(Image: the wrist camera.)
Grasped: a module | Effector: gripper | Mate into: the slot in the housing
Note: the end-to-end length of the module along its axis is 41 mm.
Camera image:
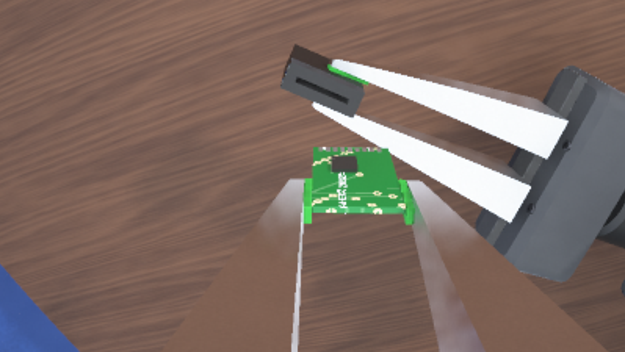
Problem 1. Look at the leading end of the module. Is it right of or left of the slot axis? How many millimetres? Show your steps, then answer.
Tip at [350, 149], slot at [322, 90]
Gap along the axis ≈ 67.4 mm
Pushed straight in, it lands at [343, 91]
Its miss has a component of 20.5 px right
Scale that way ≈ 2.69 px/mm
Offset = 20.5 / 2.69 = 7.6 mm
Answer: Right, 7.6 mm
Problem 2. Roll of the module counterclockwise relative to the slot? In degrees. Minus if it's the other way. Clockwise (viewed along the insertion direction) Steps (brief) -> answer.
Across its tip, its midline runs from [313, 149] to [388, 150]
Matched to the slot, that would run from [316, 135] to [384, 163]
So it's rolled about 23° counterclockwise
Answer: 23
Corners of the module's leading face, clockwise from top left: [313, 146], [388, 147], [388, 153], [313, 151]
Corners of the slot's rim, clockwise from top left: [297, 76], [349, 99], [347, 104], [294, 82]
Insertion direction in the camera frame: [-0.03, -0.35, 0.94]
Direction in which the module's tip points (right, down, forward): [-0.03, -0.35, 0.94]
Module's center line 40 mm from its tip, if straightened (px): [358, 208]
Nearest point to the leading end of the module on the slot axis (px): [323, 148]
